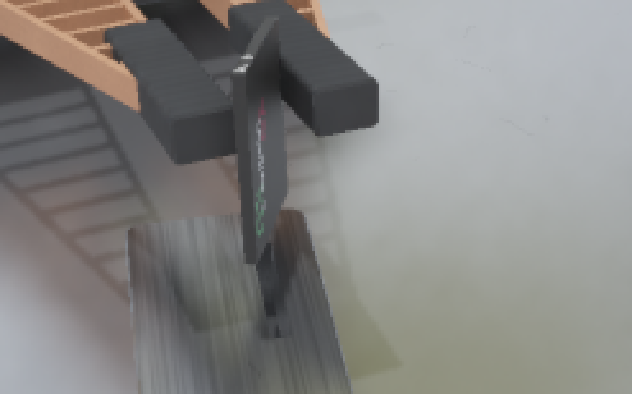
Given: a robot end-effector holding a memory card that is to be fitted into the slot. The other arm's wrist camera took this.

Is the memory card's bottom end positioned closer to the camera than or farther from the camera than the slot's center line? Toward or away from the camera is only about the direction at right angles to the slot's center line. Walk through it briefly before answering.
Bottom at (267, 227), slot at (270, 288)
Gap along the axis ≈ 6.2 mm
Pushed straight in, it lands at (268, 258)
Its miss has a component of 30.2 px farther from the camera
Scale that way ≈ 3.65 px/mm
Offset = 30.2 / 3.65 = 8.3 mm
Answer: farther

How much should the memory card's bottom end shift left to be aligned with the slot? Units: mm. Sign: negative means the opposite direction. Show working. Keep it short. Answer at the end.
Bottom at (267, 227), slot at (270, 288)
Gap along the axis ≈ 6.2 mm
Pushed straight in, it lands at (268, 258)
Its miss has a component of 0.7 px left
Scale that way ≈ 6.16 px/mm
Offset = 0.7 / 6.16 = 0.1 mm
Answer: -0.1

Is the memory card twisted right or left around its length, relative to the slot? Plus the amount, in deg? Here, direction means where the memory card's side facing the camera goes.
left, 19 degrees

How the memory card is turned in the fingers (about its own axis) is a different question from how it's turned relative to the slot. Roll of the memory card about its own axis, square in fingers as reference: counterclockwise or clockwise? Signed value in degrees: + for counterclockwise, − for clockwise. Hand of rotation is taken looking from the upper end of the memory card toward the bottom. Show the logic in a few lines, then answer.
Across its bottom, its midline runs from (260, 226) to (273, 227)
Square in the fingers, that would run from (261, 228) to (273, 225)
So it's rolled about 32° clockwise
Answer: -32

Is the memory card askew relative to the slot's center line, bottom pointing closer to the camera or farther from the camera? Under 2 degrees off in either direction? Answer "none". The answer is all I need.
closer

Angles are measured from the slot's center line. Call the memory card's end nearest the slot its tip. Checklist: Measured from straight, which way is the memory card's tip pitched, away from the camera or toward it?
The tip is pitched 5° toward the camera.
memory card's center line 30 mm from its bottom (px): (256, 55)
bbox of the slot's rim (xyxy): [251, 242, 292, 338]
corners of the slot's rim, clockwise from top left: (251, 244), (271, 242), (292, 336), (270, 338)
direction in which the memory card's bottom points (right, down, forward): [0.09, 0.79, 0.61]
